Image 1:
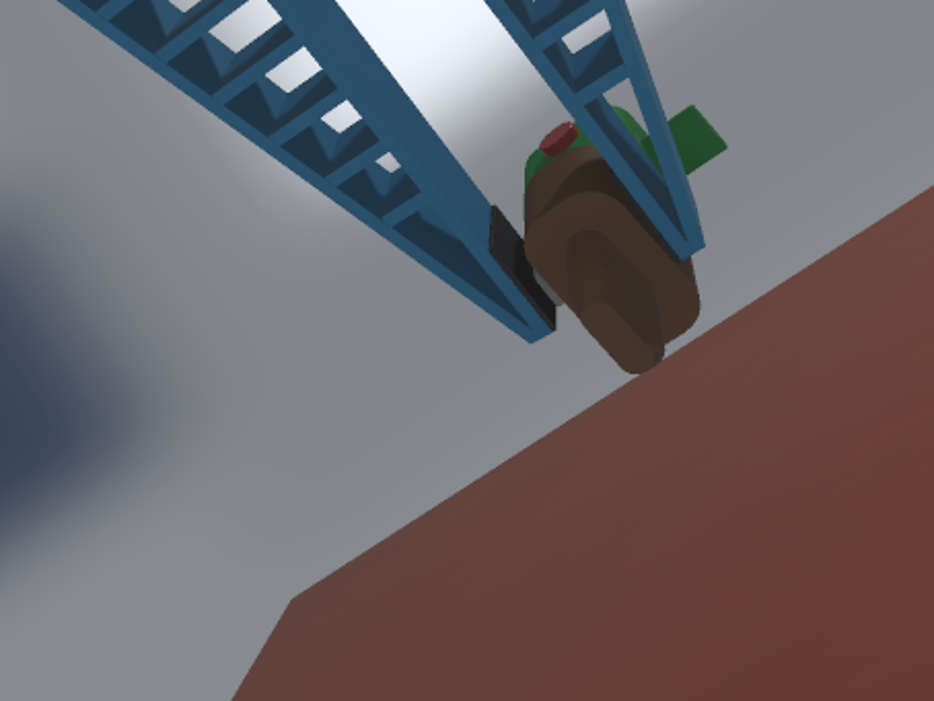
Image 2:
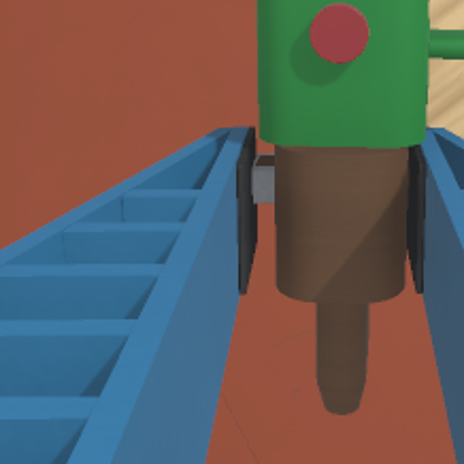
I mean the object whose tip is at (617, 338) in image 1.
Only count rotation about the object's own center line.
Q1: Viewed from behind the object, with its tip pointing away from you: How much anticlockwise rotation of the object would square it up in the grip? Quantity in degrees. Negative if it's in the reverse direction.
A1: 4

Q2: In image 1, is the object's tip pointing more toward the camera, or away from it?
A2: Toward

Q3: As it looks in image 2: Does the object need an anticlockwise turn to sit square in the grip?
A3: Yes
